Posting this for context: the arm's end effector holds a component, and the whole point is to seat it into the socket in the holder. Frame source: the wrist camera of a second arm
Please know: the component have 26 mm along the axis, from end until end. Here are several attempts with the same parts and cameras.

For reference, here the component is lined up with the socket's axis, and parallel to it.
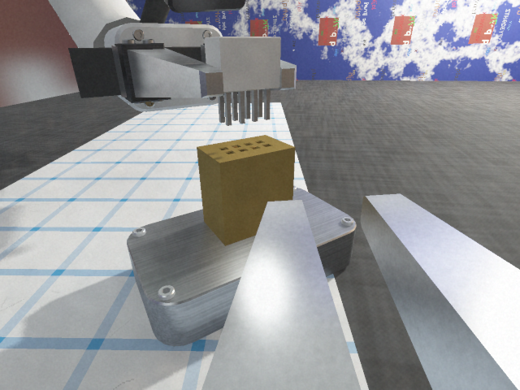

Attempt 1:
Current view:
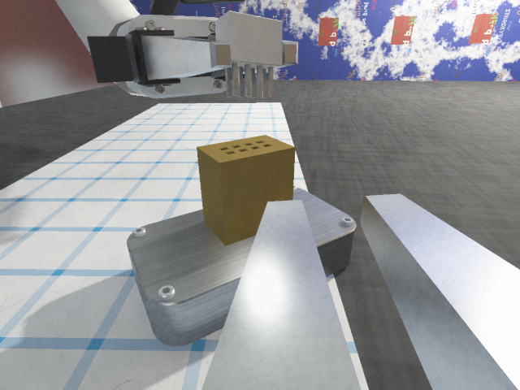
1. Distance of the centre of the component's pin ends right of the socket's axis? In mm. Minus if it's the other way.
2.1
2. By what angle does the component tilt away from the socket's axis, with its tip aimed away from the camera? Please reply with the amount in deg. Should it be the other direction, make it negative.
-13
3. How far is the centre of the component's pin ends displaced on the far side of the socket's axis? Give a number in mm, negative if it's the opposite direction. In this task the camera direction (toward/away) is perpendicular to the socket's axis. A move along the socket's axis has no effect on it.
11.3
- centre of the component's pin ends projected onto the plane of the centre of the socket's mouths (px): x=251, y=138
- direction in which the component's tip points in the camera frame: [0.02, 0.98, 0.21]

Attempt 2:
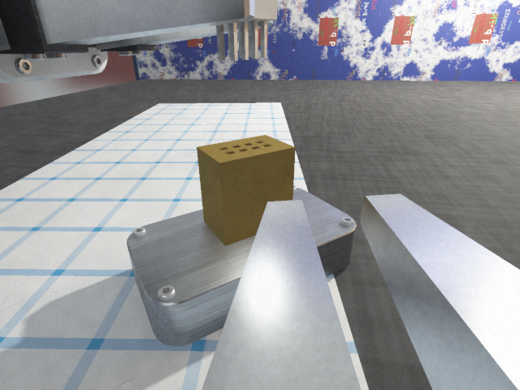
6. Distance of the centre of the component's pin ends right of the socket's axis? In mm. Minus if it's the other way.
0.1
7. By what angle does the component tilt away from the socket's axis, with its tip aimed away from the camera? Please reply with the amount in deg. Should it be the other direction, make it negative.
2
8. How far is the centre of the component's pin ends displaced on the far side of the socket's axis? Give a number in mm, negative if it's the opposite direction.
-0.1
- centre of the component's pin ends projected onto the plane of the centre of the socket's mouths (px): x=245, y=147
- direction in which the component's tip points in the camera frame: [0.01, 0.89, 0.46]

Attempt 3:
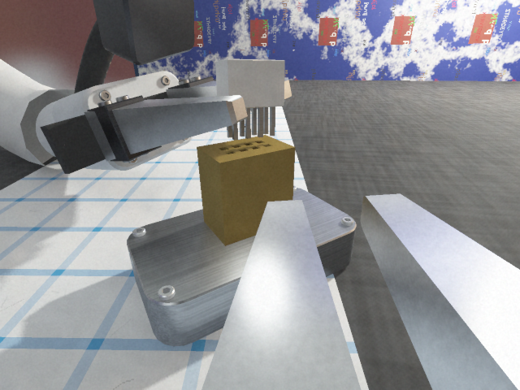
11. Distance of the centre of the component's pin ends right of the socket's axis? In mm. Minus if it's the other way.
2.2
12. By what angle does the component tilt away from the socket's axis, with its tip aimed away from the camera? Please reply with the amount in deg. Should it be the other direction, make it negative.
-6
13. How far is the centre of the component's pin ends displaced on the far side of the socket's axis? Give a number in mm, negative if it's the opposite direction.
4.3
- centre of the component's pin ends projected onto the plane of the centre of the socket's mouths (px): x=251, y=143
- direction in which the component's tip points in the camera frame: [0.01, 0.94, 0.34]

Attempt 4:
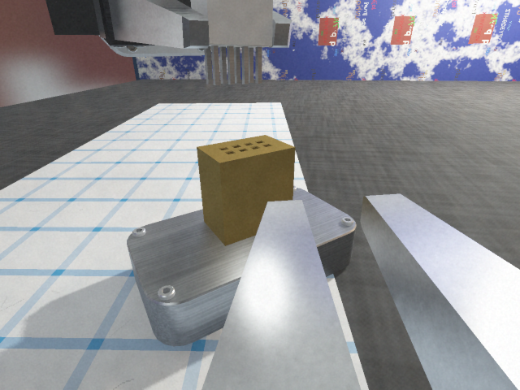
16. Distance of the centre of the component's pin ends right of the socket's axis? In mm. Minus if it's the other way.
-3.1
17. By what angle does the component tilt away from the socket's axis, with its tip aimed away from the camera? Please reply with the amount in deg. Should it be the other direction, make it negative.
-3
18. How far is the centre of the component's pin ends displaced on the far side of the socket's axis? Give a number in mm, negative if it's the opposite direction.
-3.2
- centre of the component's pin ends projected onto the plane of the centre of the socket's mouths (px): x=237, y=149
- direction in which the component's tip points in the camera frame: [0.00, 0.92, 0.39]

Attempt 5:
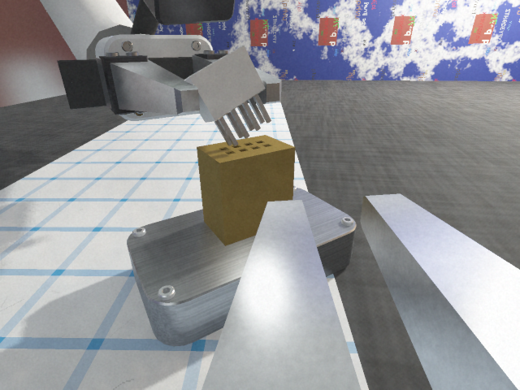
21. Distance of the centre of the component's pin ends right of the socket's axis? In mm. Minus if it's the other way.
1.6
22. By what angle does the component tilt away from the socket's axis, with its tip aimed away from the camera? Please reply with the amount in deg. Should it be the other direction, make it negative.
-1
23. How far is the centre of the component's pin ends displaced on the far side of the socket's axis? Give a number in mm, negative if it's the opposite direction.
0.7
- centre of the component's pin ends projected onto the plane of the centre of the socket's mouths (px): x=250, y=146
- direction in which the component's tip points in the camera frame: [0.47, 0.80, 0.38]

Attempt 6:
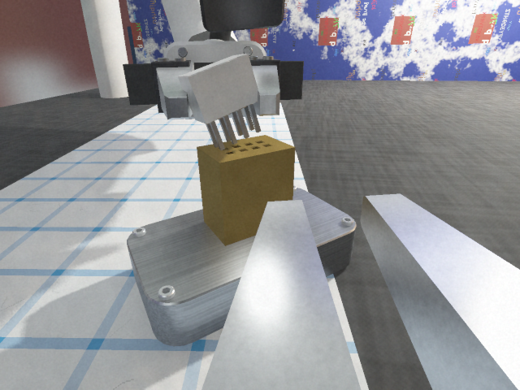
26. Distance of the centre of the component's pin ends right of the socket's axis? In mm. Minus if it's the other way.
-2.7
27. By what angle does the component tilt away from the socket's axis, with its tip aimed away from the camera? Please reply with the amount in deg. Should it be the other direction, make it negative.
3
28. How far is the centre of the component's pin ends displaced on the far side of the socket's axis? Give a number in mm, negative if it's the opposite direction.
1.1
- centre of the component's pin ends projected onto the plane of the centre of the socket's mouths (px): x=238, y=146
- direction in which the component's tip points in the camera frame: [0.29, 0.83, 0.48]
